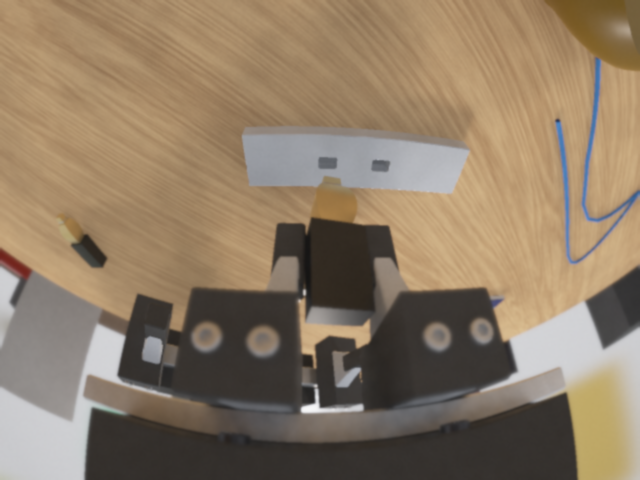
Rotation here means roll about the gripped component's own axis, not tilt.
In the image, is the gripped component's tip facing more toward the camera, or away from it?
away
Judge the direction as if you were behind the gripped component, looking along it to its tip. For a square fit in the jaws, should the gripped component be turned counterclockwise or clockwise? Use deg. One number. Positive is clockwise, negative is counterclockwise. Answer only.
-10
